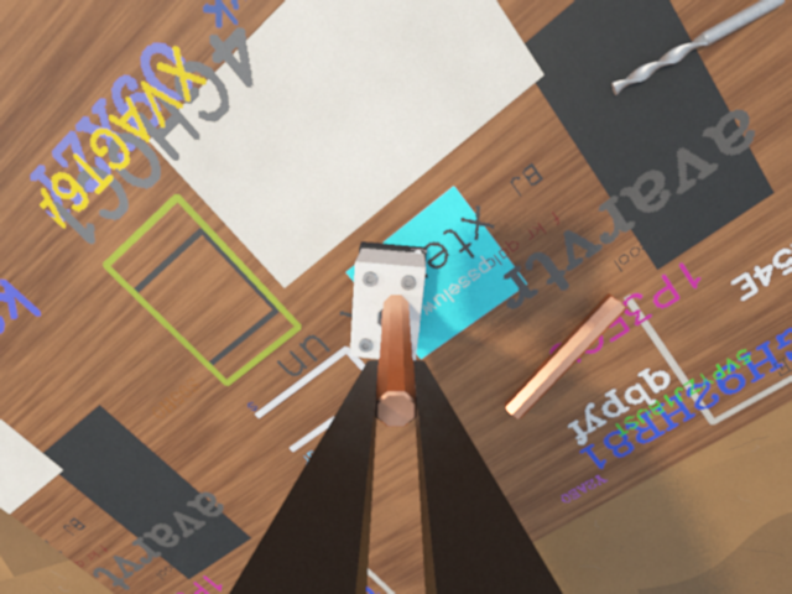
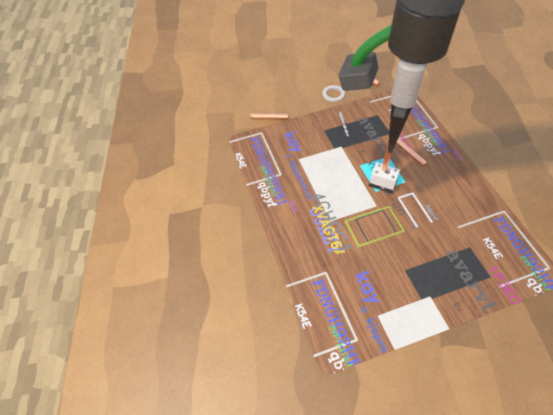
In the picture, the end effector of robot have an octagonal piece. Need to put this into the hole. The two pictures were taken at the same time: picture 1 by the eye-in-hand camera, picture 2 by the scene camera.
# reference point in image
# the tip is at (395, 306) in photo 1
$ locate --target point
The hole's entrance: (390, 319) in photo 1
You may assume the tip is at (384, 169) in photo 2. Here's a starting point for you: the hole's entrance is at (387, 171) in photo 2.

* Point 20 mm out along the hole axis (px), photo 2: (389, 162)
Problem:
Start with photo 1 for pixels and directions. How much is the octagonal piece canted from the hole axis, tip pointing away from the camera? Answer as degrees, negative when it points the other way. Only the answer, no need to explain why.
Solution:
0
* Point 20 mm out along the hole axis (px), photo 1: (387, 342)
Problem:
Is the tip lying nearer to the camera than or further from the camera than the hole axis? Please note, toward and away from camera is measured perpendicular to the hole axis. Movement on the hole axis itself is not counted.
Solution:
Nearer
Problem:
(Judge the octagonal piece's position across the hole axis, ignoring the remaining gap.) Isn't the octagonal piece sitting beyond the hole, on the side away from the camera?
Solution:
No
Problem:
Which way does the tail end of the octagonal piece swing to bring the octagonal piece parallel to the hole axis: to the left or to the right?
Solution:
Left
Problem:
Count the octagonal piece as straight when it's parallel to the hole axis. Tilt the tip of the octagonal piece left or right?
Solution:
Right
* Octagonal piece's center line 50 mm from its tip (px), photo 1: (395, 374)
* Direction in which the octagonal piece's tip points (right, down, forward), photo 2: [0.03, 0.59, 0.81]
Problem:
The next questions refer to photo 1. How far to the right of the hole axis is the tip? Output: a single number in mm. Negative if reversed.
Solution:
1.5
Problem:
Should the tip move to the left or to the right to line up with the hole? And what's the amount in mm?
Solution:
Left, 1.5 mm
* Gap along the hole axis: 0.3 mm
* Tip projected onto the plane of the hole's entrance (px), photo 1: (396, 305)
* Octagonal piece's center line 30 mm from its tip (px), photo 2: (387, 155)
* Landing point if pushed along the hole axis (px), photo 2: (384, 169)
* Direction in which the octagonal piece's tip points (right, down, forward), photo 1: [0.00, -0.33, 0.95]
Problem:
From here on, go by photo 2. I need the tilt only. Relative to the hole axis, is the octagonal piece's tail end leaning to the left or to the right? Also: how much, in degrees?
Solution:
0°
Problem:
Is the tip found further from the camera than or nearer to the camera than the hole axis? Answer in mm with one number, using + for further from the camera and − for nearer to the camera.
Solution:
2.1
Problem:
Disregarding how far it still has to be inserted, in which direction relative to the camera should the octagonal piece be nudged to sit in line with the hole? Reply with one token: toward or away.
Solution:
toward
